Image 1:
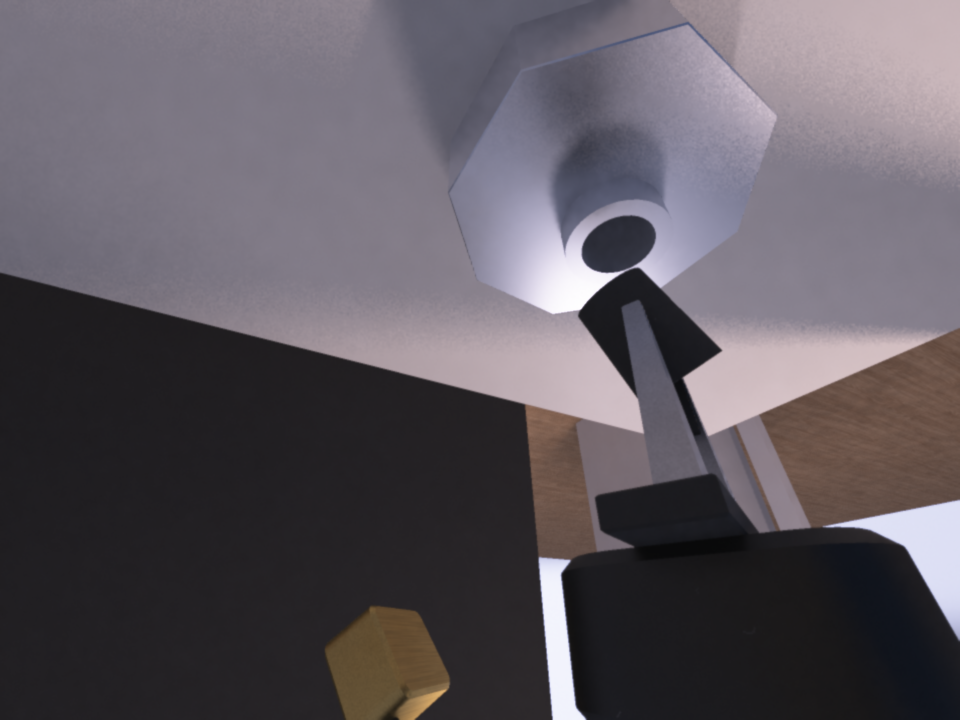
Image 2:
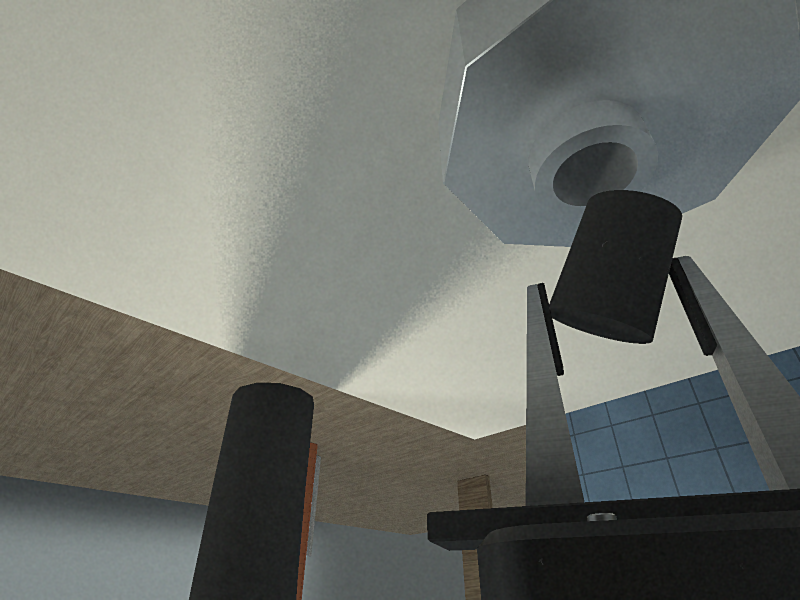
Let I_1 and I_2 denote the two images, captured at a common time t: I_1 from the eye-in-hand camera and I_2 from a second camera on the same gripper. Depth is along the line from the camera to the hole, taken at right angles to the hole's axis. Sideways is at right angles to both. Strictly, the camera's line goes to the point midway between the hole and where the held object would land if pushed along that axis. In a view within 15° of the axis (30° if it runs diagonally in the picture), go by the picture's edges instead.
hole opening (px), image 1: (617, 246)
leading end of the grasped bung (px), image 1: (609, 294)
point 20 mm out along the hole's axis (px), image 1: (630, 284)
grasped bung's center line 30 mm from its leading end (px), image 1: (668, 364)
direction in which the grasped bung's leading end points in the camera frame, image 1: [-0.52, -0.79, 0.32]
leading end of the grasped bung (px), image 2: (632, 211)
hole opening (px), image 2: (594, 176)
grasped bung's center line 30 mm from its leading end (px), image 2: (602, 308)
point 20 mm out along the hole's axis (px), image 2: (610, 219)
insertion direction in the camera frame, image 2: [0.00, -0.82, 0.57]
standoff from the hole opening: 24.6 mm
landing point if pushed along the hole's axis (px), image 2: (609, 157)
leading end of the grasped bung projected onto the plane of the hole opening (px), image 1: (596, 246)

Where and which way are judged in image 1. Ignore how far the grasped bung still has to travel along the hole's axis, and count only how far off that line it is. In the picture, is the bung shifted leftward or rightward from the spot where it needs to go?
It's shifted leftward.

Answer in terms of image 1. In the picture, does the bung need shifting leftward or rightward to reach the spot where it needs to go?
It needs shifting rightward.

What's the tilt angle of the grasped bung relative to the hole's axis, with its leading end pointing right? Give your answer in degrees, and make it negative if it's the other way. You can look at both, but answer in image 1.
-22

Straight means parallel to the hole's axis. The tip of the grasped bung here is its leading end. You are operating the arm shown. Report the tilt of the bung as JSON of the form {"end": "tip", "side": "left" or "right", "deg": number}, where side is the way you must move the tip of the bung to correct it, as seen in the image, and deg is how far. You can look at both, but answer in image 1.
{"end": "tip", "side": "right", "deg": 22}

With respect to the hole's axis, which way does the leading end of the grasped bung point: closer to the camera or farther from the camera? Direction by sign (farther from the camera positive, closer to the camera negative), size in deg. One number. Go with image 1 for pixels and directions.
-26

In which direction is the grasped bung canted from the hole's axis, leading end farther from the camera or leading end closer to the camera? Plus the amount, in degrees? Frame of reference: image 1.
closer, 26°

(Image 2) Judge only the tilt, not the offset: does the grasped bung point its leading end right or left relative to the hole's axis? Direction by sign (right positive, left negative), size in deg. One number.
32
